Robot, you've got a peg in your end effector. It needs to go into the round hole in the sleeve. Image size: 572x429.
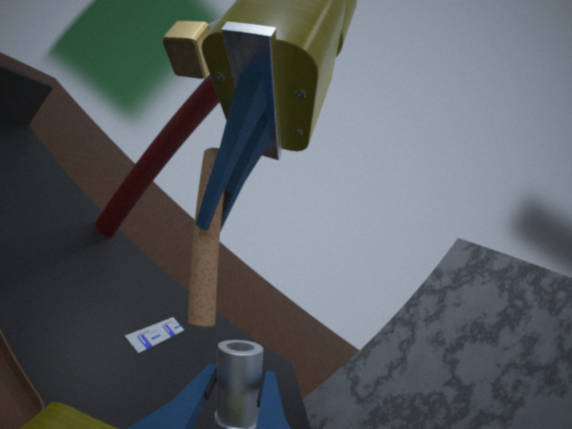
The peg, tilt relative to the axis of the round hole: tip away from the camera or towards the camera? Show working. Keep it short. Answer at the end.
If it were straight, the peg would be seen about 75° from end-on
It's seen about 80° from end-on
Its tail end leans 80 - 75 = 5° away from the camera, so its tip points towards the camera
Final answer: towards

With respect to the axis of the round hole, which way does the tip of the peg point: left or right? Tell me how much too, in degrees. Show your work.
Tip at (201, 324)
50 mm back along its center line: (208, 211)
If it were straight, that would be at (210, 210)
The difference has a component of 2.0 px left
At about 2.23 px/mm, that's 2.0 / 2.23 = 0.9 mm
Its tail end leans asin(0.9 / 50) = 1° that way, so its tip points right
Final answer: 1° right
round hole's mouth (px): (240, 346)
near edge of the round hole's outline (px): (241, 351)
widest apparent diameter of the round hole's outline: 28 px
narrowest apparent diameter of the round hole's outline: 9 px
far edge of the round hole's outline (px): (239, 342)
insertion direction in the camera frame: [-0.07, 0.98, -0.17]
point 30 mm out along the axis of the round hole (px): (244, 278)
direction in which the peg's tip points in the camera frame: [-0.03, 0.97, -0.24]
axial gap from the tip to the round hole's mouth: 7.9 mm
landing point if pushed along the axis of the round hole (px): (201, 341)
